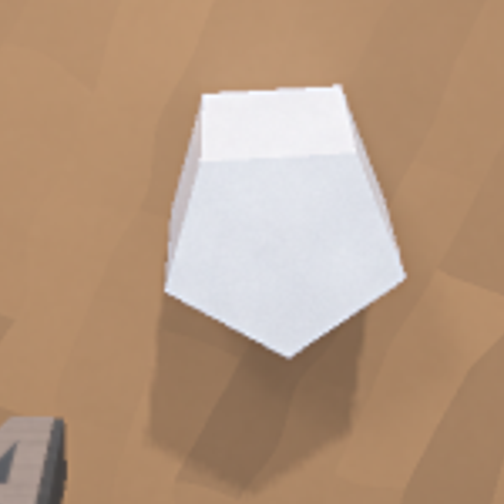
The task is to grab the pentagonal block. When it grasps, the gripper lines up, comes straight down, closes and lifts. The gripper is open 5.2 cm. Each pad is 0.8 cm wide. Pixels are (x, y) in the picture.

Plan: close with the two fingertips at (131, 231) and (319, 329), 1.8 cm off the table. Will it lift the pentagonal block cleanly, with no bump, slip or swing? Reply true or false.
true
